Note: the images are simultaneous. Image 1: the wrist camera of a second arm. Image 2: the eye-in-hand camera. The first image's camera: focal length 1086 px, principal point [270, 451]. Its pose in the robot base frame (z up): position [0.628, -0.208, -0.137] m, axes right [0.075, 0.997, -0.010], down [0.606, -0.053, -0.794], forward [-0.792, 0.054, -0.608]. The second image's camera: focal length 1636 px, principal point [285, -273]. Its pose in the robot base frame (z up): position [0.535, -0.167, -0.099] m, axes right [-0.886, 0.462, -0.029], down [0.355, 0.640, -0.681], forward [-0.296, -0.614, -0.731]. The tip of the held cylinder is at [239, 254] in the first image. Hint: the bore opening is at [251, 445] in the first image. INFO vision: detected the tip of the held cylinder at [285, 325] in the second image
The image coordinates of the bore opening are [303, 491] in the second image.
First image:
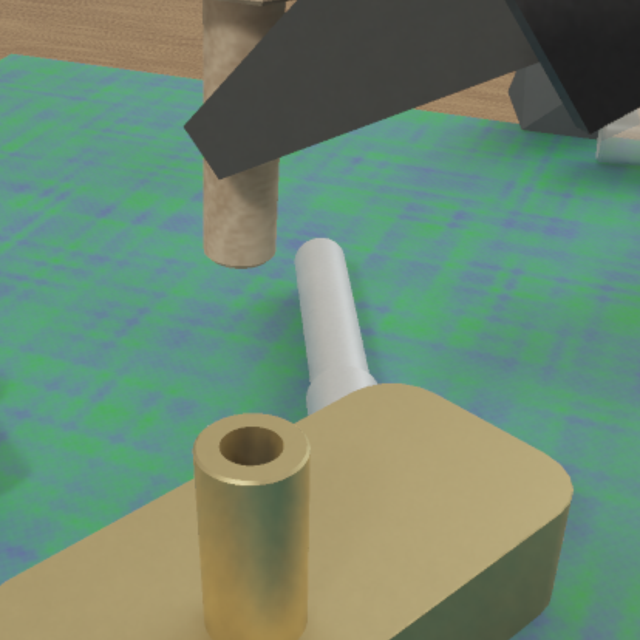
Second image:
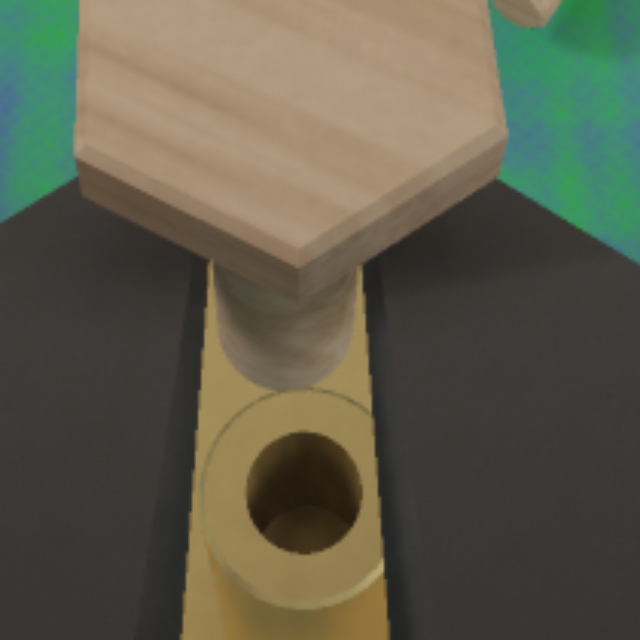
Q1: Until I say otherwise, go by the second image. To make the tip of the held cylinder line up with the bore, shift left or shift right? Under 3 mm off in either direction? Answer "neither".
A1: neither
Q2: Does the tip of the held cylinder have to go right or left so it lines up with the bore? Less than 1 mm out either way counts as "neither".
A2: neither
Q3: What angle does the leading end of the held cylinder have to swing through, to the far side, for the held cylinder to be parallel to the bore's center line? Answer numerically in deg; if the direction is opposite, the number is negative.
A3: -2
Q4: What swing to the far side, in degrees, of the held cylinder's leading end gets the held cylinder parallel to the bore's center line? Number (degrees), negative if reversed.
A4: -2
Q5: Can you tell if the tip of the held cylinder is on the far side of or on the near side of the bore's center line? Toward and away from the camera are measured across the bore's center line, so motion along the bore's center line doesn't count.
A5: far side
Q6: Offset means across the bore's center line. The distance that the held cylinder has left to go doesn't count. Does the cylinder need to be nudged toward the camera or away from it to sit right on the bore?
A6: Toward it
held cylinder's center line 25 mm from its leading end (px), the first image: [243, 20]
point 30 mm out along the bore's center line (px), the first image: [245, 226]
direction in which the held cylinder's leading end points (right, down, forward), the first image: [-0.03, 0.80, 0.60]
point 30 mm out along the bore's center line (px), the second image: [293, 312]
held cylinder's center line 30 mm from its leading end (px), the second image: [285, 71]
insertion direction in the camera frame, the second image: [0.03, 0.68, 0.73]
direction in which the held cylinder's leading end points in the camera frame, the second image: [0.00, 0.66, 0.76]
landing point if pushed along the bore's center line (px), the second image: [296, 482]
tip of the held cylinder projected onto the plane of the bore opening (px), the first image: [245, 446]
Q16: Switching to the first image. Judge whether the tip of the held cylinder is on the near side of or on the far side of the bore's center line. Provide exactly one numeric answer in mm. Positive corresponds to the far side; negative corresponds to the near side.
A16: -0.2
